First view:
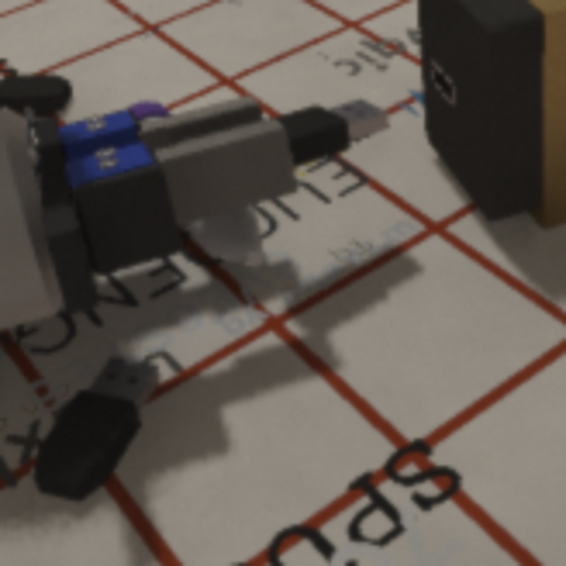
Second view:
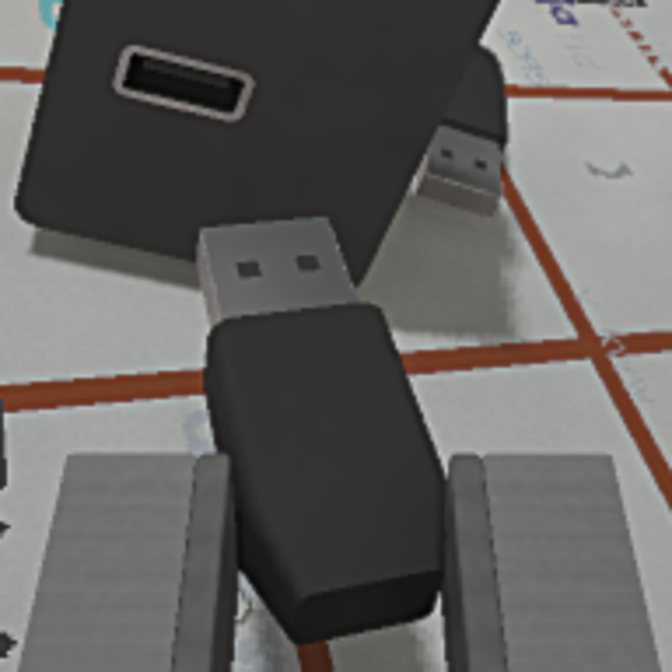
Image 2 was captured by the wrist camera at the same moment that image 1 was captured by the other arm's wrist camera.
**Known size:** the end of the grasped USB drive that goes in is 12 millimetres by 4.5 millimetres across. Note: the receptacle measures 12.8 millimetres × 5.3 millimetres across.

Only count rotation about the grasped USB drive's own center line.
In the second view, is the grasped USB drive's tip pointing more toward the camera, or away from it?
away
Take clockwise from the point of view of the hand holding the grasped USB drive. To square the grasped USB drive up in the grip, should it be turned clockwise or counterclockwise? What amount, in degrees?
counterclockwise, 7.9°
